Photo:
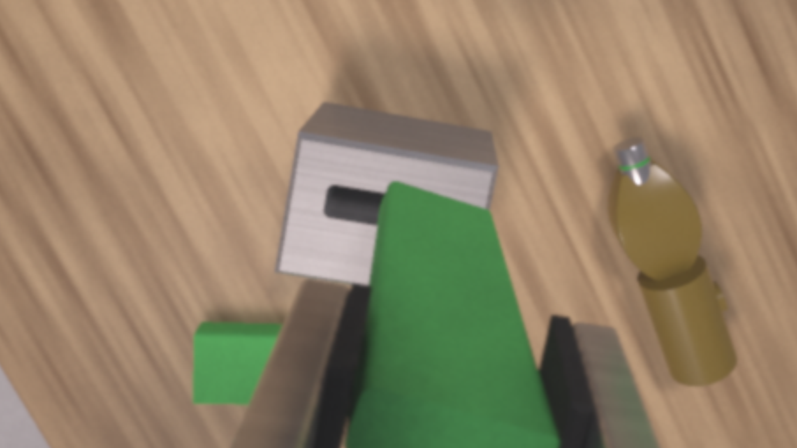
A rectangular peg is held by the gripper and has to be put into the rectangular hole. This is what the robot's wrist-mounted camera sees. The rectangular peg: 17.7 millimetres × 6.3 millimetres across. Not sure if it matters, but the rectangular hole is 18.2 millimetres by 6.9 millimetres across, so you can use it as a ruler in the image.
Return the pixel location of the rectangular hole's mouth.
(372, 207)

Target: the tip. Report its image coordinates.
(436, 213)

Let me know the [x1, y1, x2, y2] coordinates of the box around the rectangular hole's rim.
[324, 185, 419, 230]

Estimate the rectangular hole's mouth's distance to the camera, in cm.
15.1 cm

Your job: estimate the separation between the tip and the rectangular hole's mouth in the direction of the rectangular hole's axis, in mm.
24.2

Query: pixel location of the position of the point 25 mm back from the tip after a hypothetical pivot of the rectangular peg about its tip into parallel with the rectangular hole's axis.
(431, 281)

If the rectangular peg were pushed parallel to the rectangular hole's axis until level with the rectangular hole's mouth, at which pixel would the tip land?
(439, 169)

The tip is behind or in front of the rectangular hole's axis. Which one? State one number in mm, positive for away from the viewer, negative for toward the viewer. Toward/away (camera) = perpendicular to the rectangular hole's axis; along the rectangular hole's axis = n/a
-9.9

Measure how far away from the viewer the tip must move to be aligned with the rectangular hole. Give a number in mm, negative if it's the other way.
9.9

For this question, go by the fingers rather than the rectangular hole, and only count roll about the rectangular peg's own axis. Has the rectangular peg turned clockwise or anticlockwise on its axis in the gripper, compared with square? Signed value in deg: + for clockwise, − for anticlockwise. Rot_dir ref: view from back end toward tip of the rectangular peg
9

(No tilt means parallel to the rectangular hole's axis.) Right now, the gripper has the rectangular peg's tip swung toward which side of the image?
Left

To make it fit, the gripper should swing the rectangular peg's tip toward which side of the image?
Right

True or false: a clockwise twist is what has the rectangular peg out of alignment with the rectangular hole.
True

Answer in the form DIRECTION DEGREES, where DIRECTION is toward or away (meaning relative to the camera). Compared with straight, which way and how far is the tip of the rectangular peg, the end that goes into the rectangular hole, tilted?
away 2

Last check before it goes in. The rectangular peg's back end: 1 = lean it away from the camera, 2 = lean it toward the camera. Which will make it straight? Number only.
1

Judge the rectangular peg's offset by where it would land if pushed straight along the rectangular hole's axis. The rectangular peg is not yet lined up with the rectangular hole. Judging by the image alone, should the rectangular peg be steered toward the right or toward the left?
Toward the left

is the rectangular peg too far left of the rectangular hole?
no

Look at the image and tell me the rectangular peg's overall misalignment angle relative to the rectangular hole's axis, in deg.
3
